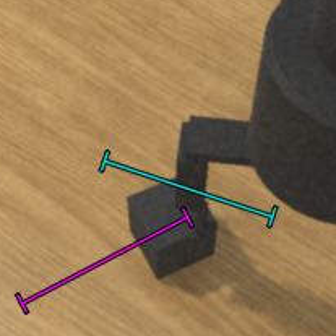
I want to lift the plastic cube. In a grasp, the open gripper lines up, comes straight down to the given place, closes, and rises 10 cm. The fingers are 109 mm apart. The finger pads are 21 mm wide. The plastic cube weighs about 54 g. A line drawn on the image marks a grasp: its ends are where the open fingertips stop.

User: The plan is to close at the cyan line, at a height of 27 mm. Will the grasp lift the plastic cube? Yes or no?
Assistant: No
